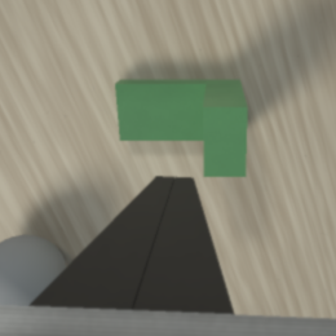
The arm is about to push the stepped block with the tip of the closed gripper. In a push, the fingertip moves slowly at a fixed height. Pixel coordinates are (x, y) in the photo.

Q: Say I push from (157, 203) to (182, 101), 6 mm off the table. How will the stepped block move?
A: It slides, and turns clockwise by about 40° (seen from above).
